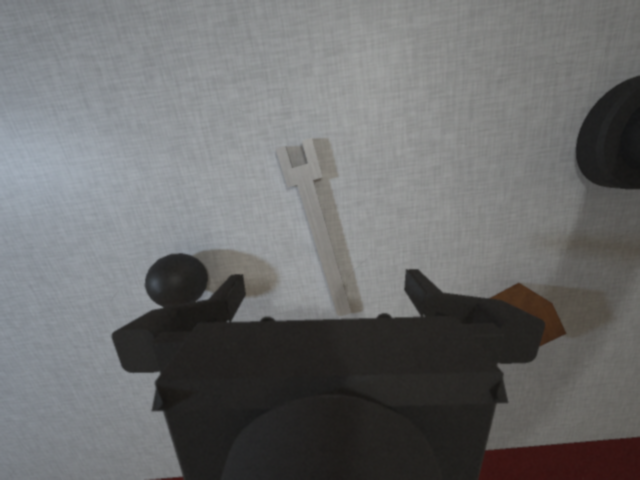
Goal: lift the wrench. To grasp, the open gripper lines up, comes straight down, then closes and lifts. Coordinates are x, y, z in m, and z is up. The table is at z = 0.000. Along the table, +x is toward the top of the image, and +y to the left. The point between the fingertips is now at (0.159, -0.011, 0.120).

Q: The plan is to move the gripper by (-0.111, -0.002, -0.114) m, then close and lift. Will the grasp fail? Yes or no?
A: Yes
